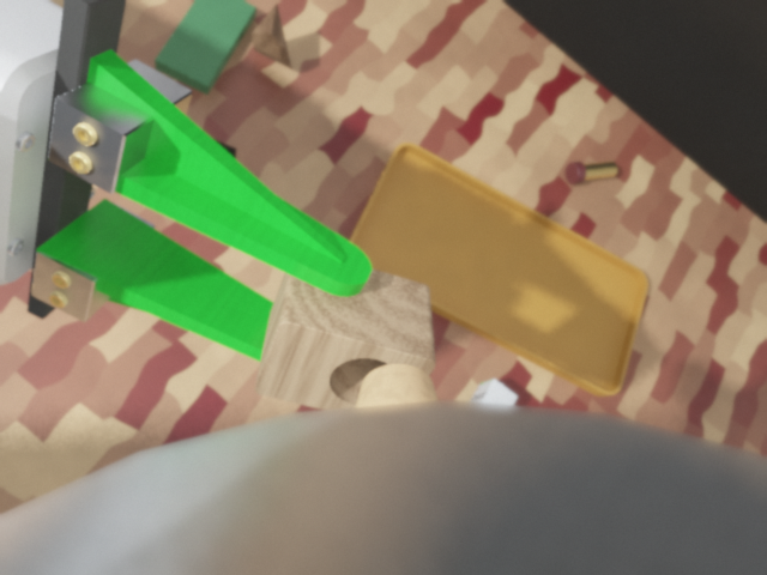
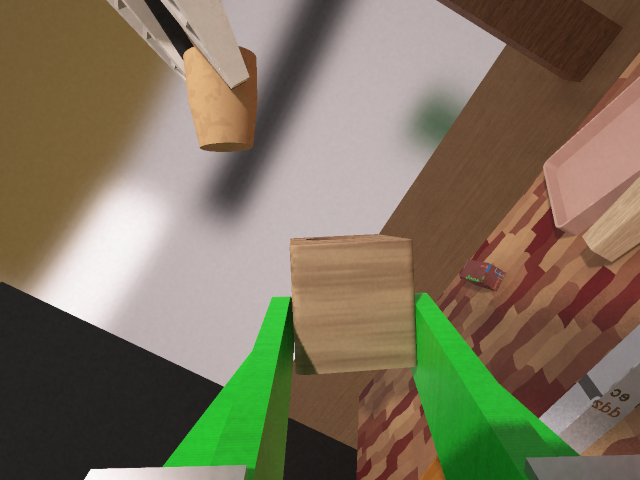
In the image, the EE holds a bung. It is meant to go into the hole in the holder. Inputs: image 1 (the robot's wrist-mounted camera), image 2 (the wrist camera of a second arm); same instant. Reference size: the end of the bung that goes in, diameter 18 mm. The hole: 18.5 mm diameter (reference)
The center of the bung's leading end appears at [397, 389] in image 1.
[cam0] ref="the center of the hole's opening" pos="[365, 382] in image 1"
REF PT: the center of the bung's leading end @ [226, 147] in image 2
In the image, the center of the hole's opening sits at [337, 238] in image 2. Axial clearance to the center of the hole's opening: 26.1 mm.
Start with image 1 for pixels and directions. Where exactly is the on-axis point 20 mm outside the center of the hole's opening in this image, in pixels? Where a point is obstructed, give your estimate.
[363, 449]
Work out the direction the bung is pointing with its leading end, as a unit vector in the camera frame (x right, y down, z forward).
[0.00, -0.64, 0.77]
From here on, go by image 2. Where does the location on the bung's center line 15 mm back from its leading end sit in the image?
[222, 91]
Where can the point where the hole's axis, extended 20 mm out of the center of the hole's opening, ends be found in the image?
[334, 167]
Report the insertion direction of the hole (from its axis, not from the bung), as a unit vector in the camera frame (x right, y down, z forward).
[0.05, 1.00, 0.03]
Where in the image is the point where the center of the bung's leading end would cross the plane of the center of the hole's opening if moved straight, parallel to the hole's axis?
[232, 243]
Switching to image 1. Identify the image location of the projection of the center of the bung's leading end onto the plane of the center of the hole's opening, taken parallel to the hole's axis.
[395, 299]
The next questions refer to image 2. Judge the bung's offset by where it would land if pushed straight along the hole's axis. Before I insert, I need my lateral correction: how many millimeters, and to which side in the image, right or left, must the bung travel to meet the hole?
29.5 mm, right
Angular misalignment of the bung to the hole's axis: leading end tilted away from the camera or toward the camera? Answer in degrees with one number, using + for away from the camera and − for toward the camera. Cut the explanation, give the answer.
0
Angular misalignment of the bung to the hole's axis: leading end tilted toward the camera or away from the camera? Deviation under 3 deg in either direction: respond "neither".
neither
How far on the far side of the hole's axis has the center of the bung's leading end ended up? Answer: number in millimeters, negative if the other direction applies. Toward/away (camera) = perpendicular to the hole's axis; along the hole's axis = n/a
-3.0
